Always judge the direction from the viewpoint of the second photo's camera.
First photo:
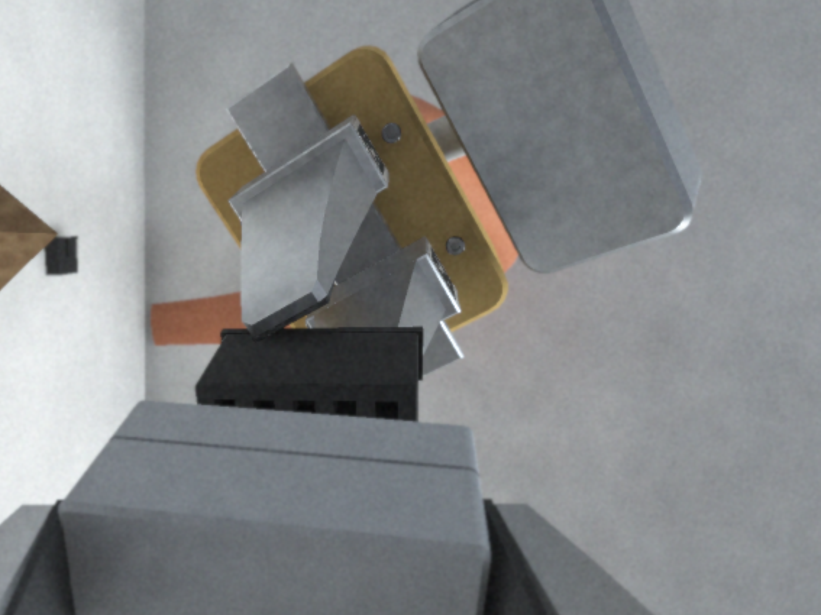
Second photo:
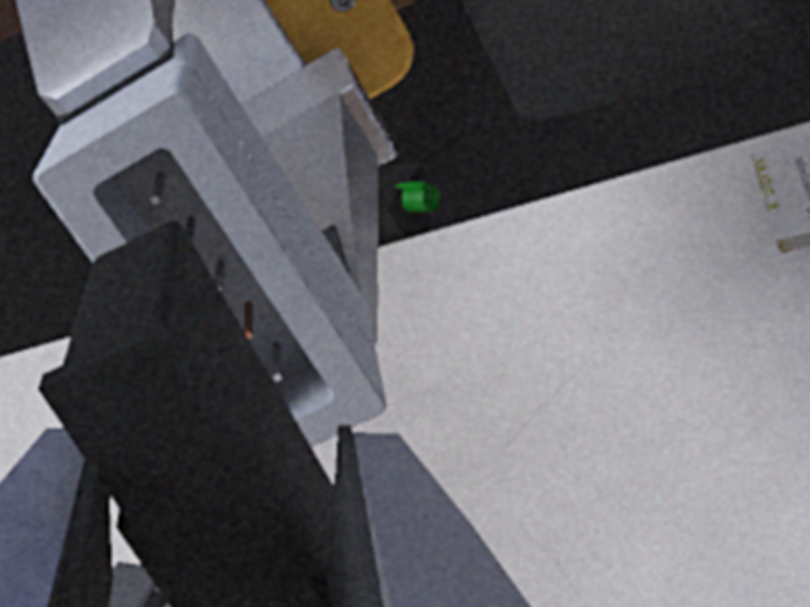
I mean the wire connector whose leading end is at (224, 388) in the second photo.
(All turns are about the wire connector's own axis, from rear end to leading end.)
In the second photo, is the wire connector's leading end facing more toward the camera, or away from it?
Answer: away
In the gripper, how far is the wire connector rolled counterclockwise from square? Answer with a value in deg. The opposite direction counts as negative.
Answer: +28.5
